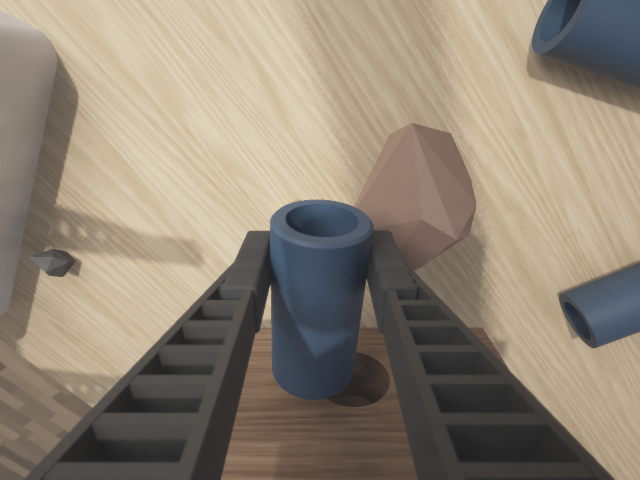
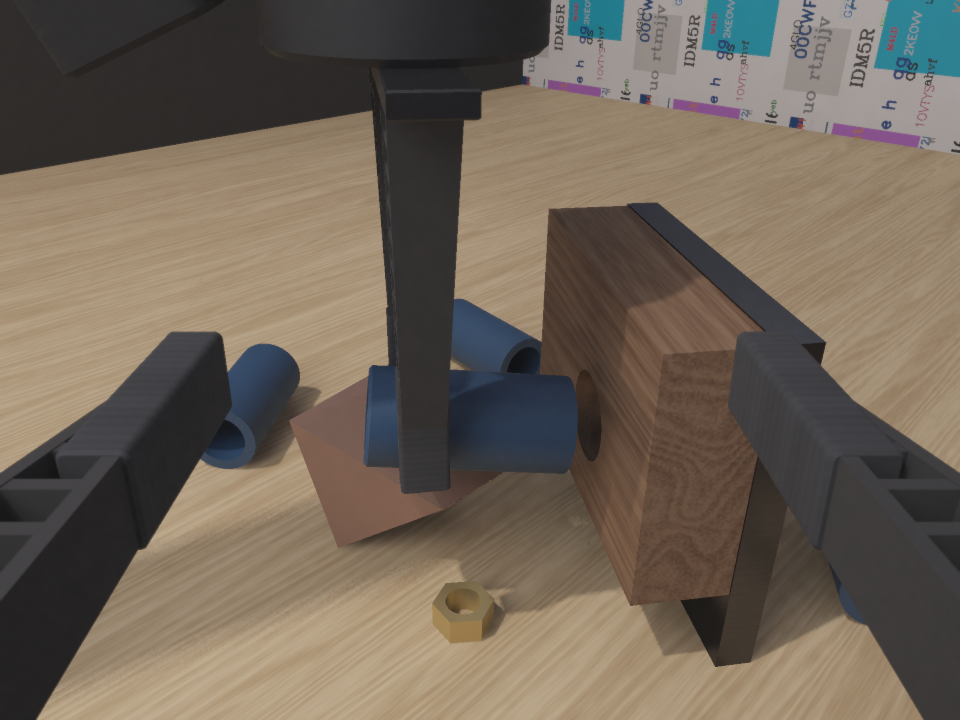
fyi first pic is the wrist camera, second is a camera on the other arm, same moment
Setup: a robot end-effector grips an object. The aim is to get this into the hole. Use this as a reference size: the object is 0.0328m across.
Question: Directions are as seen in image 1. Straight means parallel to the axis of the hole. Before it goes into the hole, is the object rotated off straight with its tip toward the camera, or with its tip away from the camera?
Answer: It's rotated with its tip away from the camera.
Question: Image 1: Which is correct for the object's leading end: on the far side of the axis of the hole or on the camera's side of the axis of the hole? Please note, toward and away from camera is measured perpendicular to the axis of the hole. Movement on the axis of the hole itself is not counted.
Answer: camera's side
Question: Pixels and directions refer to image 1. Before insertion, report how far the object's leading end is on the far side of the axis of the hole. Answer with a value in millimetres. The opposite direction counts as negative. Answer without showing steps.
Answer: -8.4
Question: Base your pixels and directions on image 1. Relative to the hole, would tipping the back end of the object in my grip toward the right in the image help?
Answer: No
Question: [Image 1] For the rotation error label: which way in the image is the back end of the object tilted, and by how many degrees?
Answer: Right, 3°
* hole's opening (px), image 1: (351, 376)
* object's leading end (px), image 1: (312, 365)
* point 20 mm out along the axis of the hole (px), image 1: (353, 339)
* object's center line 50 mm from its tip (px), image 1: (319, 260)
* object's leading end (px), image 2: (564, 424)
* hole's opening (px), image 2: (587, 415)
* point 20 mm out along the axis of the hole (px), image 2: (532, 419)
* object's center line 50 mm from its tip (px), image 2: (414, 417)
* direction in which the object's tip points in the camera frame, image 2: [0.99, 0.06, 0.15]
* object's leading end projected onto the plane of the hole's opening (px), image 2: (602, 421)
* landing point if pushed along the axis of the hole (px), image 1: (313, 390)
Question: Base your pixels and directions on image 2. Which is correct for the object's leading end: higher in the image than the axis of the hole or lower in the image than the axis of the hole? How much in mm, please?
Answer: lower, 2.6 mm
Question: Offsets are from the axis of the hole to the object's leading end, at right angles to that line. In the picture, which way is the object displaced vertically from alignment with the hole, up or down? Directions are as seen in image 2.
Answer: Down
